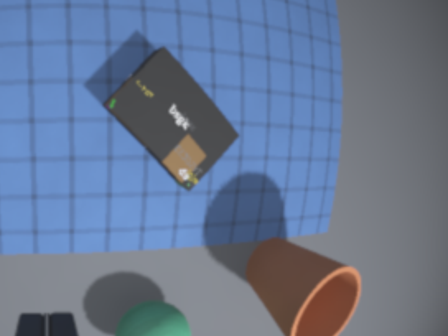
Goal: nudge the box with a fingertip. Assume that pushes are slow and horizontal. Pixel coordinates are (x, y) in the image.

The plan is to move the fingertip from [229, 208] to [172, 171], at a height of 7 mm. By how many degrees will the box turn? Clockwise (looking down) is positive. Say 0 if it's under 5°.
22
